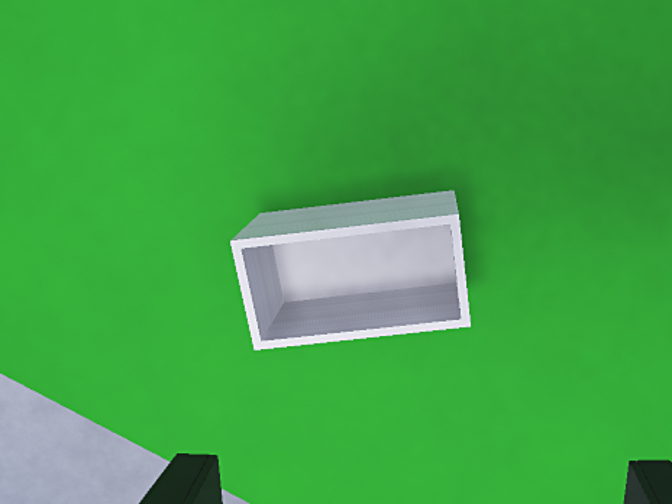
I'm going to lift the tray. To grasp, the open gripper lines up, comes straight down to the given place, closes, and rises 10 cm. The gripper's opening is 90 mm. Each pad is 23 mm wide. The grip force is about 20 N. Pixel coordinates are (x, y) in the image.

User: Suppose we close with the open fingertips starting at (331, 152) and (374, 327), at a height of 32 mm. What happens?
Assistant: It's held firmly, and lifts cleanly.
